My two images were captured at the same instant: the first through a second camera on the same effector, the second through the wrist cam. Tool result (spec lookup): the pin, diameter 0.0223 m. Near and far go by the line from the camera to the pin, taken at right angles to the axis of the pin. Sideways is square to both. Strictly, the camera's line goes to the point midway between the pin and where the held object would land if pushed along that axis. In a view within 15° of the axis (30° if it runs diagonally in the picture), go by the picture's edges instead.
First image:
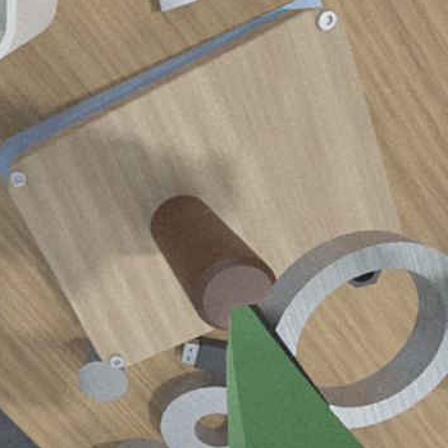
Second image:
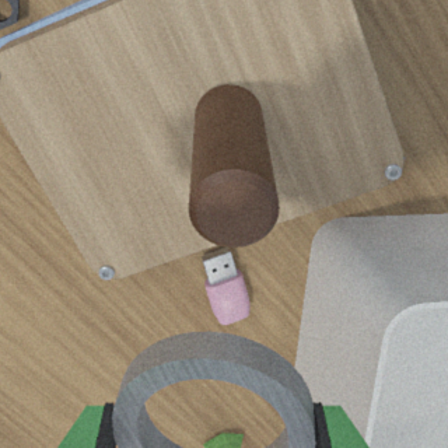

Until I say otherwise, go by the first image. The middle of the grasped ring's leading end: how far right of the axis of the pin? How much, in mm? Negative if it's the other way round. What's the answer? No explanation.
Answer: 13.1
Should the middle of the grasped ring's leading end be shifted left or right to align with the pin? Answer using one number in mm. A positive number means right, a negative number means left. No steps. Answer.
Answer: -13.1
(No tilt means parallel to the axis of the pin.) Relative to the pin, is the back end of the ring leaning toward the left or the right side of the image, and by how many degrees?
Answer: Toward the right side, 5 degrees
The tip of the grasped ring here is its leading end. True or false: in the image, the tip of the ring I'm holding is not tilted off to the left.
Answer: False
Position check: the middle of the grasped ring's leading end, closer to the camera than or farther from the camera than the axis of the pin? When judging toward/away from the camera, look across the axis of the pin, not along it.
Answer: closer
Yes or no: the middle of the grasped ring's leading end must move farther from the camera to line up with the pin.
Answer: yes
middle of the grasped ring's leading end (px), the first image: x=347, y=323
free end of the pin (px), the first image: x=237, y=297
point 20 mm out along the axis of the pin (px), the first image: x=267, y=335
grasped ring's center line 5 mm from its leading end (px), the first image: x=365, y=337
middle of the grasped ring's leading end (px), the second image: x=215, y=405
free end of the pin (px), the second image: x=234, y=214
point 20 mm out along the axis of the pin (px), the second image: x=237, y=265
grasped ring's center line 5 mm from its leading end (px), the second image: x=212, y=429
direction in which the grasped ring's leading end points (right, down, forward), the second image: [0.11, -0.39, 0.91]
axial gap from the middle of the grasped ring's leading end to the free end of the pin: 42.2 mm
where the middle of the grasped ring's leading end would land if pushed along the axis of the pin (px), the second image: x=215, y=265
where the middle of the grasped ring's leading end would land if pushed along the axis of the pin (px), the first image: x=259, y=242
